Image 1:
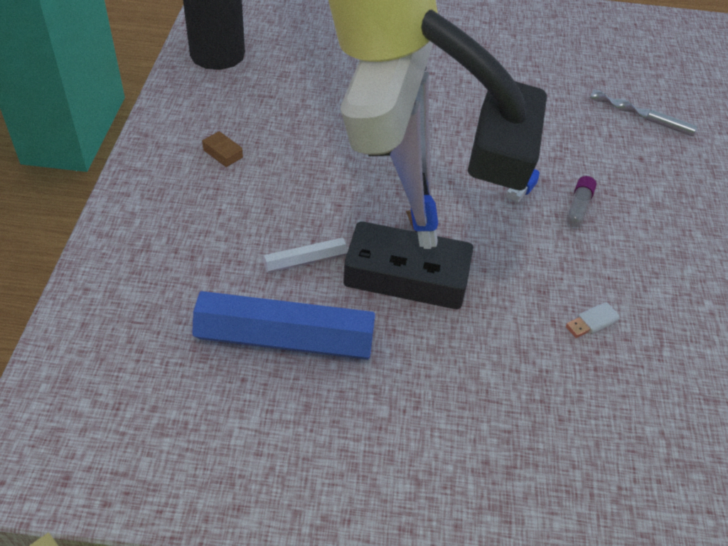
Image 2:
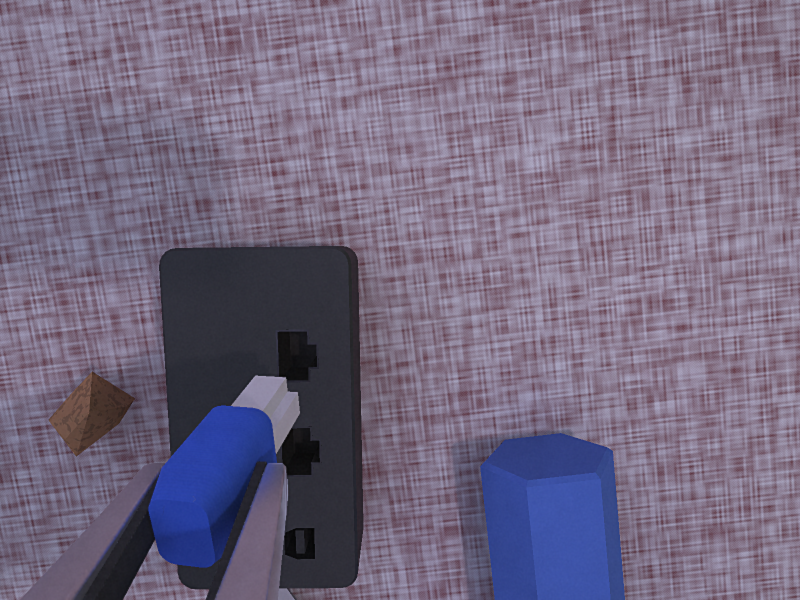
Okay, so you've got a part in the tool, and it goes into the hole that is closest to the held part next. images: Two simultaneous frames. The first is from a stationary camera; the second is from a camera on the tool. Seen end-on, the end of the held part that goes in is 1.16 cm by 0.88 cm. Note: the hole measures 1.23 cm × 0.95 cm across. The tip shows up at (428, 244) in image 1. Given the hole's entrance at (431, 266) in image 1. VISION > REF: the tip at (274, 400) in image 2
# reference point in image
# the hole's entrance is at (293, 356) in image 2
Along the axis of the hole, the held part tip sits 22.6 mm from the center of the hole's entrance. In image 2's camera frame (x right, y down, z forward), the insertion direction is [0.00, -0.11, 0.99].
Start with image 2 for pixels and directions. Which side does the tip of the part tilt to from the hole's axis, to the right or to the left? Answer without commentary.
right

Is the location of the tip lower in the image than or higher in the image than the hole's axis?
lower

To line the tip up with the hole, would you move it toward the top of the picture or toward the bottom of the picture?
up

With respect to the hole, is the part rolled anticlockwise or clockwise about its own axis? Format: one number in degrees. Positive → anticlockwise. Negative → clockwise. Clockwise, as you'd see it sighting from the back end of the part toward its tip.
-1

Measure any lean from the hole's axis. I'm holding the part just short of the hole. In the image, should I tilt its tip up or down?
Down
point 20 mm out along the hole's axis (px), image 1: (435, 248)
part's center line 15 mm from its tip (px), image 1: (426, 226)
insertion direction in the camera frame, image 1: [-0.06, 0.65, 0.75]
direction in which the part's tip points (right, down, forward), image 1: [0.17, 0.79, 0.59]
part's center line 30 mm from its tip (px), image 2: (206, 498)
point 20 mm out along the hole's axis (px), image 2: (275, 374)
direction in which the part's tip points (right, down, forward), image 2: [0.16, -0.37, 0.91]
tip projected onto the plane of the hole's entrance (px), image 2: (294, 375)
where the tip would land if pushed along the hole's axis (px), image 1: (425, 265)

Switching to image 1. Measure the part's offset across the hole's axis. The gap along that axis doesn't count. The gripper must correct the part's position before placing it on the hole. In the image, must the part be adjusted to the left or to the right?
To the right

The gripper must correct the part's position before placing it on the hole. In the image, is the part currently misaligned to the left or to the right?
To the left
